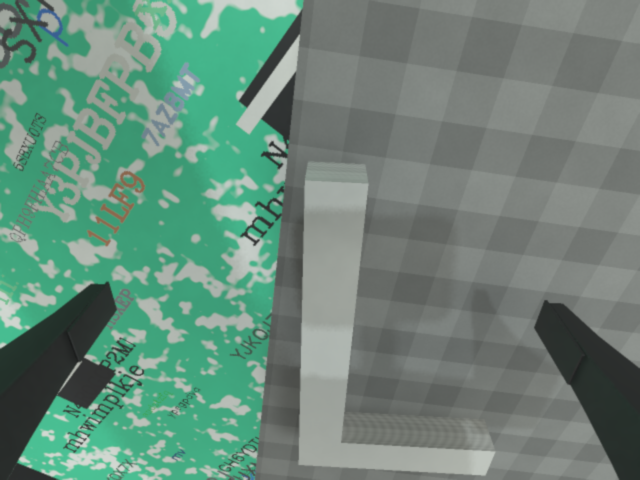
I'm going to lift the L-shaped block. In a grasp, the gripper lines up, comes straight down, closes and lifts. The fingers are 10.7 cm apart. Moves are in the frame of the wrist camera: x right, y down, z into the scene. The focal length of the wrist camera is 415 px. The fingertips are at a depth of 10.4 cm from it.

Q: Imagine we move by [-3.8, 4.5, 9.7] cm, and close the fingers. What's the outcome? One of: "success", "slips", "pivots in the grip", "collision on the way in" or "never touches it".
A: success
